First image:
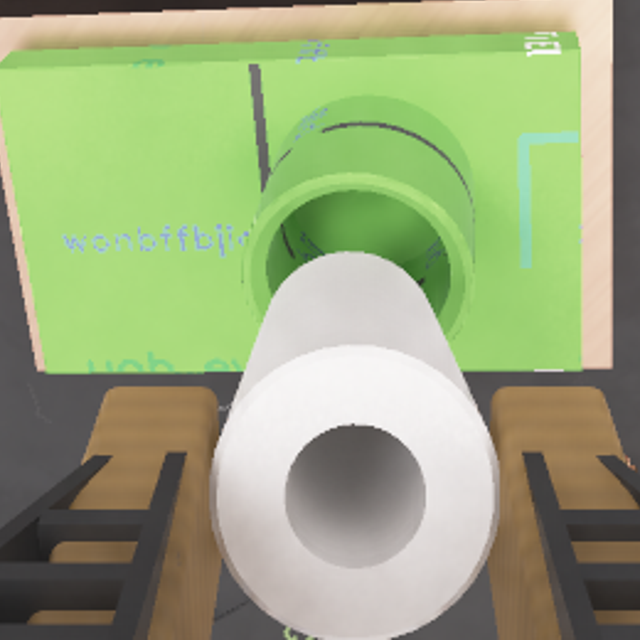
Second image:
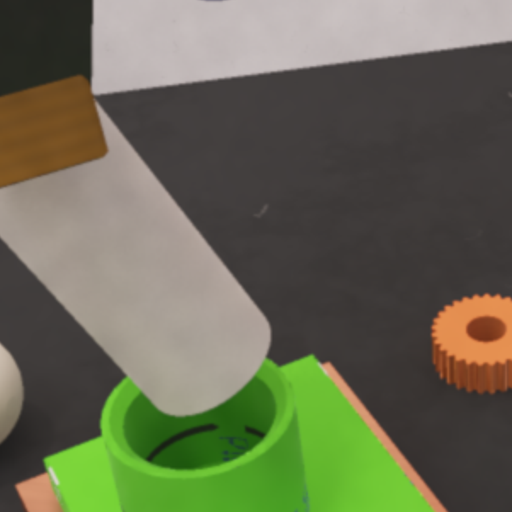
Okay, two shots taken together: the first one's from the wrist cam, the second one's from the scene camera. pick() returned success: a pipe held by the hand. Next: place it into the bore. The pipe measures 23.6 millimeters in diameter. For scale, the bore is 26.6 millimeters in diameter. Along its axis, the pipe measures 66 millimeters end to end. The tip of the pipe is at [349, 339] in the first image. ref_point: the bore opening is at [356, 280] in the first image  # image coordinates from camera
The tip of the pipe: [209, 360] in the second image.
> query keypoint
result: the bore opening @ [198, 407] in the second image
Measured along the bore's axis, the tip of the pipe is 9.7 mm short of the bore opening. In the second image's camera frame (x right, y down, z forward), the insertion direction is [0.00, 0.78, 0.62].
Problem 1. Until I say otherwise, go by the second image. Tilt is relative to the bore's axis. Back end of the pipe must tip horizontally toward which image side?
Right

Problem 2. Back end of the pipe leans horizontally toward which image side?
Left

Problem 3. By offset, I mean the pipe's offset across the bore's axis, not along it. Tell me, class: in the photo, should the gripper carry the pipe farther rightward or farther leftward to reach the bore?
It should carry it farther leftward.

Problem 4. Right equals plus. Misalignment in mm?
3.3 mm

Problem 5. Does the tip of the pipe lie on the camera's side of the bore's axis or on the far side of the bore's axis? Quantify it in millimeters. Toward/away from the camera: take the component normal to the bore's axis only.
Far side, 0.5 mm
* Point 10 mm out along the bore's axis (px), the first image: [350, 319]
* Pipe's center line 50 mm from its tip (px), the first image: [353, 440]
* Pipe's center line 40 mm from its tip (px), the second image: [71, 197]
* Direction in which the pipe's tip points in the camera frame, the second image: [0.38, 0.66, 0.65]
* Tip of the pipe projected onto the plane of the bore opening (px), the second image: [217, 401]
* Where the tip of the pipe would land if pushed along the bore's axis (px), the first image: [355, 301]

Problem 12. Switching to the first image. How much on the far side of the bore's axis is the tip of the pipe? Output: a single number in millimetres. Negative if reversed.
3.3

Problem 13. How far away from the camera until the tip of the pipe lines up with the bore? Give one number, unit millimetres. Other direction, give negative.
-3.3

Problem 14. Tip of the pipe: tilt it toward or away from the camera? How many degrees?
Toward, 23°

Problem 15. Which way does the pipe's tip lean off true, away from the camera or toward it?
Away
